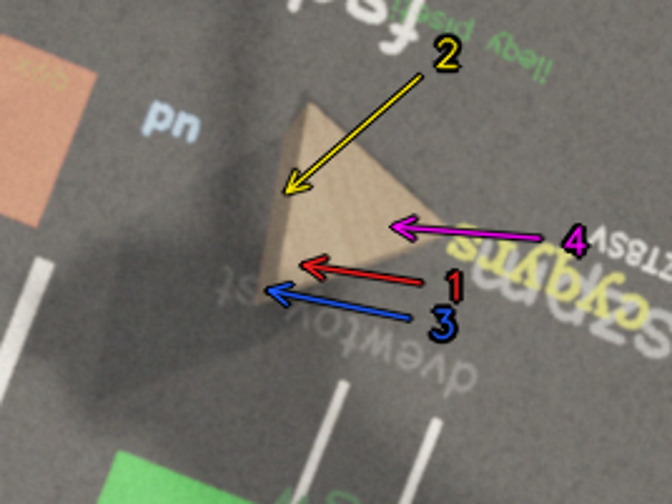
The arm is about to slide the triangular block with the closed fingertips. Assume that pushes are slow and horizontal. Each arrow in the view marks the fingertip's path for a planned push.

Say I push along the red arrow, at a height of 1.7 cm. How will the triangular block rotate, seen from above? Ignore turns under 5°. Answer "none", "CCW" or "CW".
CW
